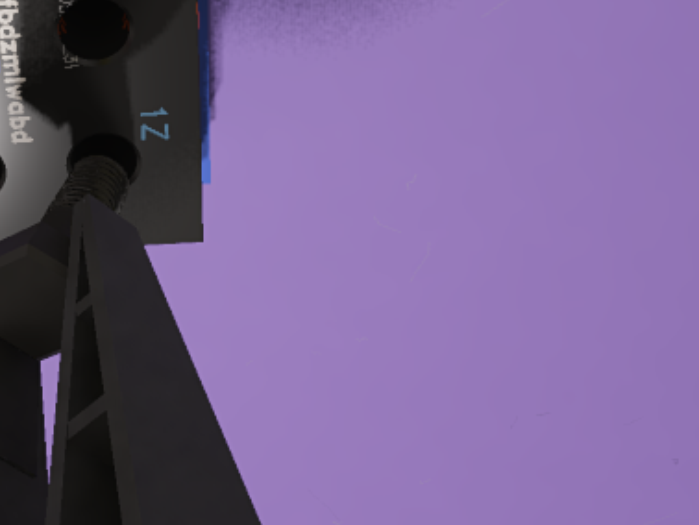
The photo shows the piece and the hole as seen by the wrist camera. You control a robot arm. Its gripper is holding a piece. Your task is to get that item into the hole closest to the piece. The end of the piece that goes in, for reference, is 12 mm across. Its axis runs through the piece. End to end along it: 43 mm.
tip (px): (100, 181)
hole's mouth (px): (103, 164)
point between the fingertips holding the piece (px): (54, 261)
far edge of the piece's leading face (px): (100, 207)
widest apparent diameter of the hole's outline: 67 px
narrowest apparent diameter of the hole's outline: 55 px
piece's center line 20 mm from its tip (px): (72, 233)
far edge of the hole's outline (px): (105, 191)
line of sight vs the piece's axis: 31°
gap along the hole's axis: 4.7 mm
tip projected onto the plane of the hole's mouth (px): (99, 167)
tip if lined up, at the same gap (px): (104, 177)
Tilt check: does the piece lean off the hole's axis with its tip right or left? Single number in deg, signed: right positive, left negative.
16
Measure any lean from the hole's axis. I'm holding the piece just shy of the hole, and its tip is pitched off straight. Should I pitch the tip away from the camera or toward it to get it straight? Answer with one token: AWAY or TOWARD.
TOWARD
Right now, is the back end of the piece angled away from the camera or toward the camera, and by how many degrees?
Toward the camera, 9 degrees
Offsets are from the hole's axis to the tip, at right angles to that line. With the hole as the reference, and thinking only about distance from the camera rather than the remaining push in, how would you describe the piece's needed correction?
Closer to the camera
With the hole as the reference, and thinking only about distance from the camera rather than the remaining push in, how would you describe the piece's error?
Further from the camera than the target
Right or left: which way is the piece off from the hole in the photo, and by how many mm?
Left, 0.8 mm
